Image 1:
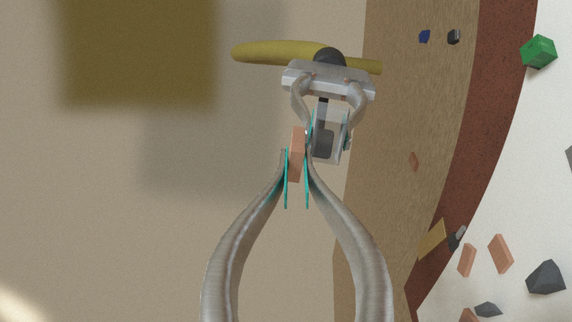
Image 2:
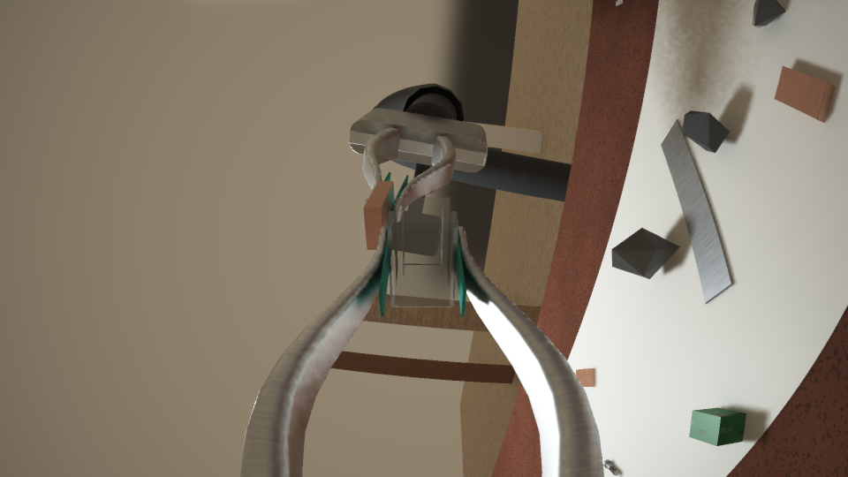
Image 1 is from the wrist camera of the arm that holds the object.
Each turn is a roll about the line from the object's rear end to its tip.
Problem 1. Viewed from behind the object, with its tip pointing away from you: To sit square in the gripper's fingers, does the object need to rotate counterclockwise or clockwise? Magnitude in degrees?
9° counterclockwise
